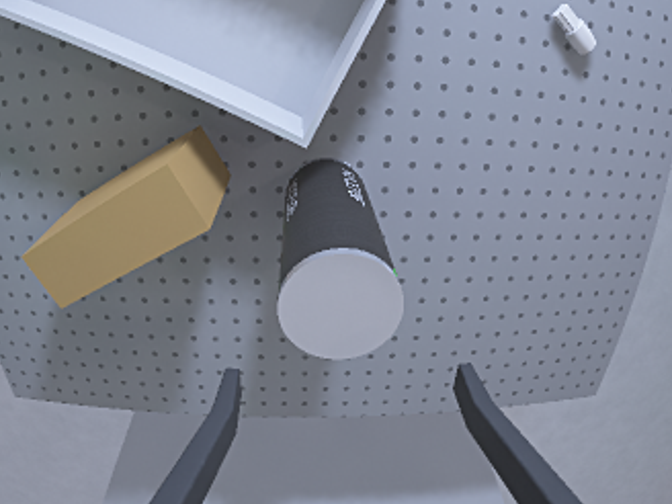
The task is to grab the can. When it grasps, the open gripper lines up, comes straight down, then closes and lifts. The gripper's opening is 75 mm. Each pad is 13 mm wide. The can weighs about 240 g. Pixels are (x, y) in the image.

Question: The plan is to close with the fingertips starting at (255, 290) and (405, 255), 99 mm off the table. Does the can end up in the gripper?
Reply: Yes
